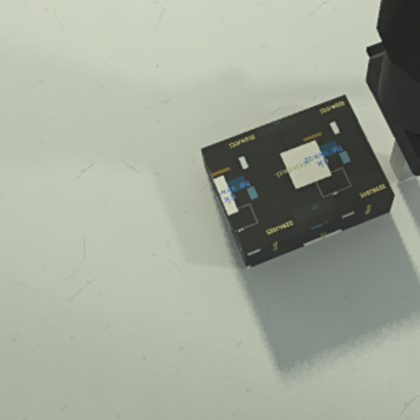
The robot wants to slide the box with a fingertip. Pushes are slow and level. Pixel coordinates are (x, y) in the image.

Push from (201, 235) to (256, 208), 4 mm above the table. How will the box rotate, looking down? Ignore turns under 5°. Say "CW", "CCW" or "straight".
straight
